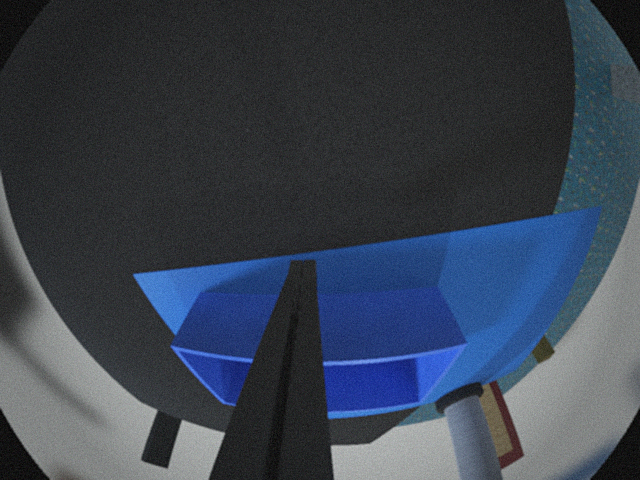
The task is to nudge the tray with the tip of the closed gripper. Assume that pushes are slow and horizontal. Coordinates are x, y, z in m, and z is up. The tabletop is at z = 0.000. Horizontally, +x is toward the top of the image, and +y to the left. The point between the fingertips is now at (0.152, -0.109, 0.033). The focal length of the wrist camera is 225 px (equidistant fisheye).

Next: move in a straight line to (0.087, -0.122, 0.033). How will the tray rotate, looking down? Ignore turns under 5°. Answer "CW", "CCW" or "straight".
CW

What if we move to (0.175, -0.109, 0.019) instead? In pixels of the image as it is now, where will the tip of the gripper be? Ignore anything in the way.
(306, 212)

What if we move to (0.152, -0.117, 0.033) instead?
(323, 273)
